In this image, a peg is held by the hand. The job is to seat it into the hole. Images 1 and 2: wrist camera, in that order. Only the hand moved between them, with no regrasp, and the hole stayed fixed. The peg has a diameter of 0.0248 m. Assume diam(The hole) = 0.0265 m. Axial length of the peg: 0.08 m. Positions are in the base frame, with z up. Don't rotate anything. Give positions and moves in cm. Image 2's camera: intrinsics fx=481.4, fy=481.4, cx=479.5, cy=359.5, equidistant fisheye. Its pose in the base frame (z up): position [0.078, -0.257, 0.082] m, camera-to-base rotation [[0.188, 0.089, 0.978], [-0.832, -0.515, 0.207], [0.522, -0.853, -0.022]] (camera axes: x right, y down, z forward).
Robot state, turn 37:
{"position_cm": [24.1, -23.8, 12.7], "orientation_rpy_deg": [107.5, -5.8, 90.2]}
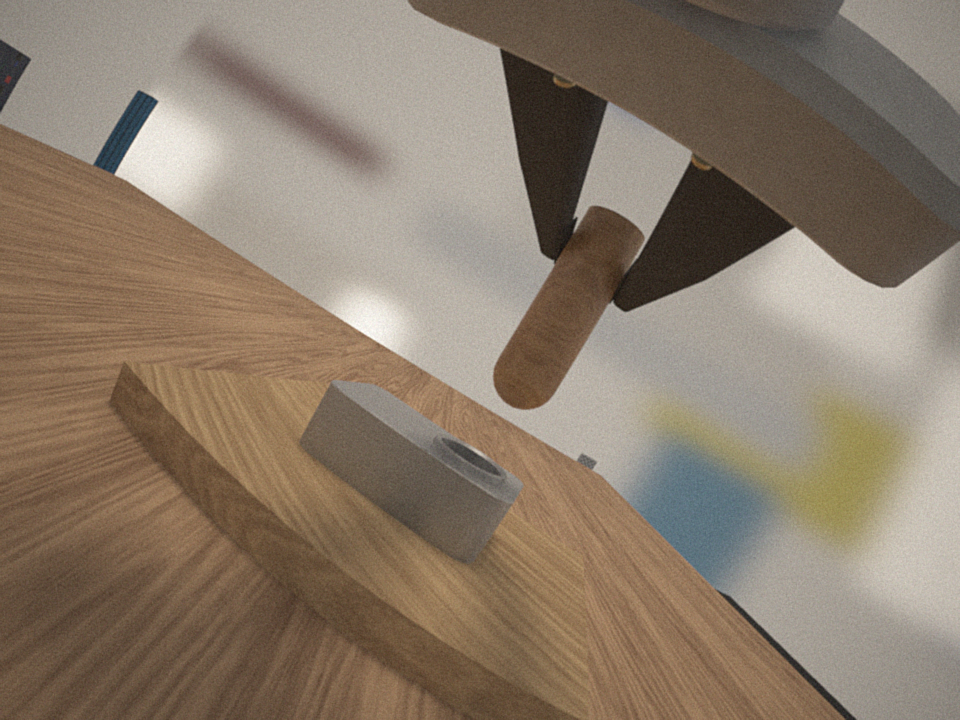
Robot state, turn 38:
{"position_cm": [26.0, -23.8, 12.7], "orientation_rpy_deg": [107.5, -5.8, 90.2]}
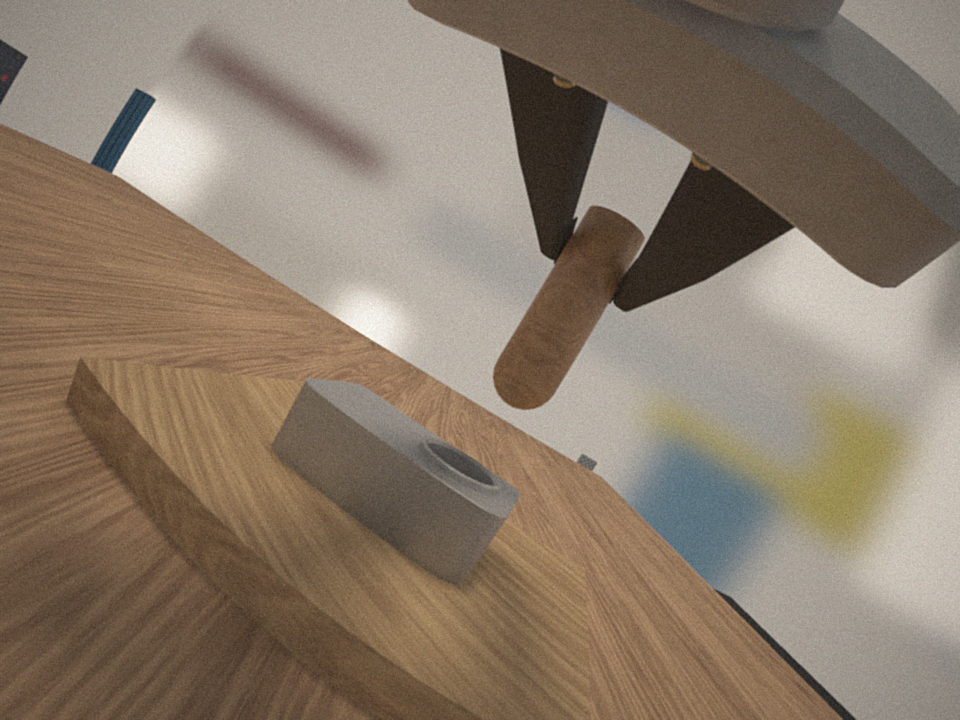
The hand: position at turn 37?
[24.1, -23.8, 12.7]
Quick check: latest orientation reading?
[107.5, -5.8, 90.2]
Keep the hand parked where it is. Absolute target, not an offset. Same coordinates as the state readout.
[26.0, -23.8, 12.7]
